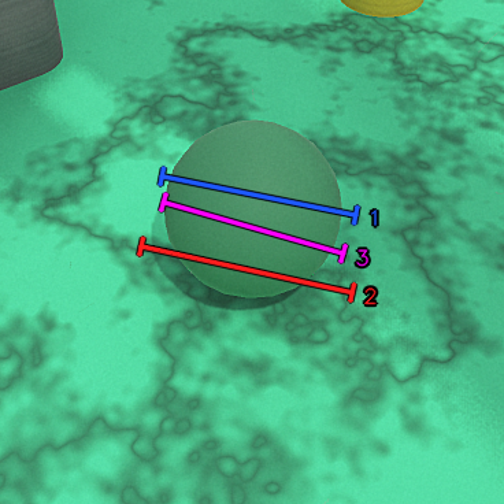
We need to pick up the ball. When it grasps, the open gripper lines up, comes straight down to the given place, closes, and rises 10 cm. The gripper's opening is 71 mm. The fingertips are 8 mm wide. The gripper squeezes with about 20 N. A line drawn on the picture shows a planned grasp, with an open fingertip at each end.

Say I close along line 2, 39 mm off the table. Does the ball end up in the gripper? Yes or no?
No
